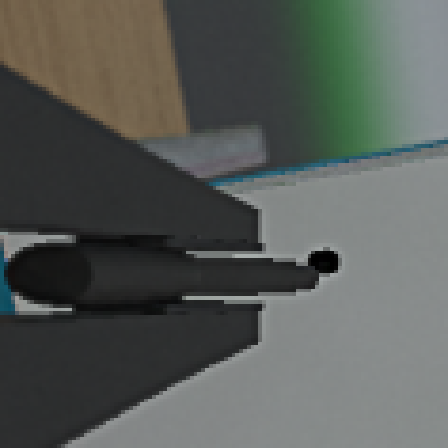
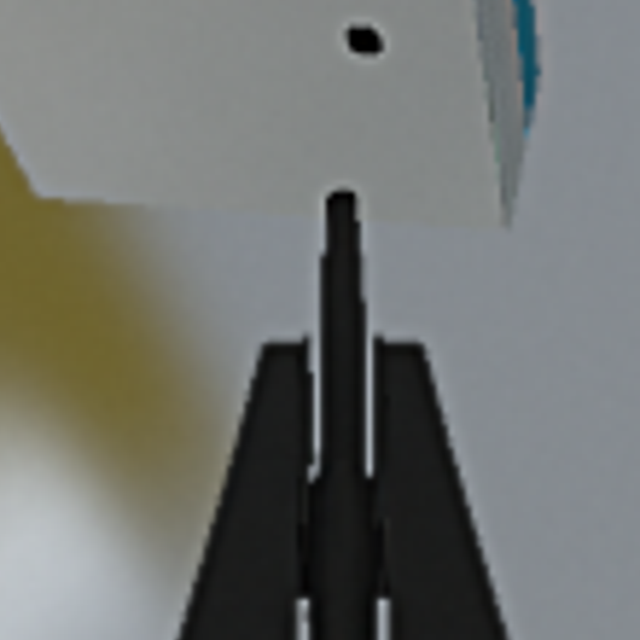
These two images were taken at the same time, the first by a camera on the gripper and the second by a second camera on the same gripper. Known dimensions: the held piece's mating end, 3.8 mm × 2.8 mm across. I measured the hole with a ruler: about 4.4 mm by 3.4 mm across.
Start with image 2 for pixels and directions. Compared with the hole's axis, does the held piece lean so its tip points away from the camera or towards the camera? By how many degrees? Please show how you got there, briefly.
If it were straight, the held piece would be seen about 58° from end-on
It's seen about 41° from end-on
Its tail end leans 58 - 41 = 17° towards the camera, so its tip points away from the camera
Answer: away, 17°
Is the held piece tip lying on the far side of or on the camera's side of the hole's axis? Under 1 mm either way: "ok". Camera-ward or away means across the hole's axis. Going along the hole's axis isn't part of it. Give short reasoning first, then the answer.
Tip at (342, 204), hole at (364, 40)
Gap along the axis ≈ 18.1 mm
Pushed straight in, it lands at (381, 40)
Its miss has a component of 4.1 px towards the camera
Scale that way ≈ 6.88 px/mm
Offset = 4.1 / 6.88 = 0.6 mm
Answer: ok
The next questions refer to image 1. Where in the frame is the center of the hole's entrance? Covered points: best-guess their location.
(323, 262)
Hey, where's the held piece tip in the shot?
(303, 277)
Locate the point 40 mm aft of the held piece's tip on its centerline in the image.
(111, 274)
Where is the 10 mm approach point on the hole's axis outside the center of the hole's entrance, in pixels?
(315, 277)
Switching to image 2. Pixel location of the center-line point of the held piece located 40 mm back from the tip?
(342, 576)
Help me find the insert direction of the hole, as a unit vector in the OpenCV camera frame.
[0.21, -0.88, 0.43]
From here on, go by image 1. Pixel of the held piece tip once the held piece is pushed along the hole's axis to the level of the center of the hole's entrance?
(320, 250)
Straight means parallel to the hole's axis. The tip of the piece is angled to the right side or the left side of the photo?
It is angled to the right side.
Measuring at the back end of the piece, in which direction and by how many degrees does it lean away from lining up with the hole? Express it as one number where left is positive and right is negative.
+16°
